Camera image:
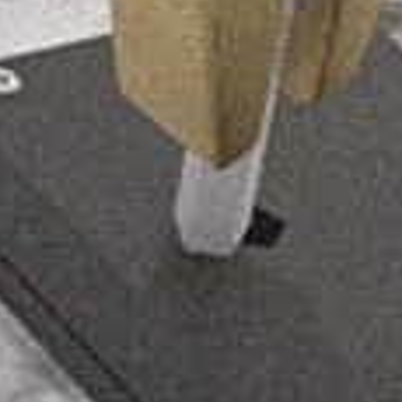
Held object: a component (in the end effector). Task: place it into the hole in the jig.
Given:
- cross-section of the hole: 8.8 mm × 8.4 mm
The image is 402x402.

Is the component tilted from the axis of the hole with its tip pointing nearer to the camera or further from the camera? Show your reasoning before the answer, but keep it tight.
If it were straight, the component would be seen about 55° from end-on
It's seen about 39° from end-on
Its back end leans 55 - 39 = 16° nearer to the camera, so its tip points further from the camera
Answer: further
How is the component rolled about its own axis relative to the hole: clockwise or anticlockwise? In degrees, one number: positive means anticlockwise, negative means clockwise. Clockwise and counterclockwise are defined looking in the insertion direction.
0
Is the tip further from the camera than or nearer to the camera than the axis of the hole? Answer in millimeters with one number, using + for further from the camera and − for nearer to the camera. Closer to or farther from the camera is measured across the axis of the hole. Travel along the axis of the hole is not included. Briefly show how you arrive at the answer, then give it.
Tip at [210, 230], hole at [248, 225]
Gap along the axis ≈ 1.0 mm
Pushed straight in, it lands at [208, 238]
Its miss has a component of 18.5 px nearer to the camera
Scale that way ≈ 5.26 px/mm
Offset = 18.5 / 5.26 = 3.5 mm
Answer: -3.5
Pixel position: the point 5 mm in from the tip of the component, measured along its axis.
[215, 201]
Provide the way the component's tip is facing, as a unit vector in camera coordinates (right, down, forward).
[-0.16, 0.60, 0.78]
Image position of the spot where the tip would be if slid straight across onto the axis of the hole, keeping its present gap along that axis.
[249, 218]
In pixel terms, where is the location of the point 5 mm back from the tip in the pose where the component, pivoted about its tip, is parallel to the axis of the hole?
[215, 192]
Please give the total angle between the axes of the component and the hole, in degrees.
17 degrees
